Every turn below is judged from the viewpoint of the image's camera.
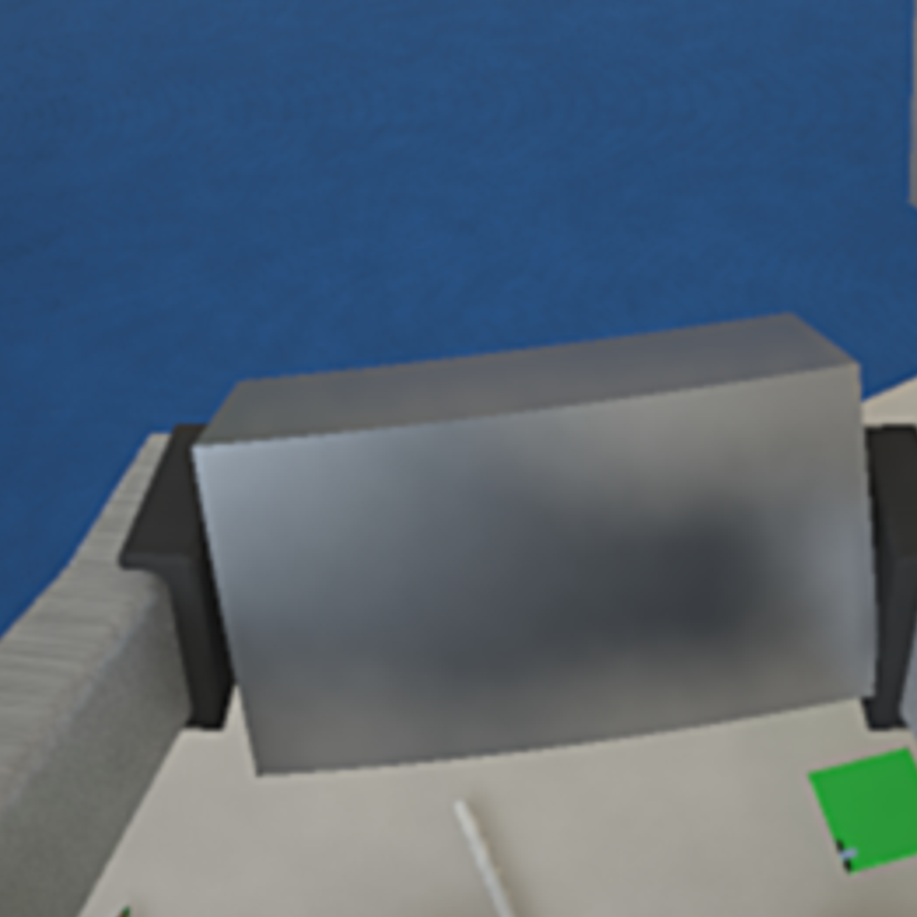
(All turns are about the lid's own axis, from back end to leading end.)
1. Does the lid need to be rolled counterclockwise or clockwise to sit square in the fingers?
Clockwise
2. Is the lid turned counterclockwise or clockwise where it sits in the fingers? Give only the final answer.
Counterclockwise
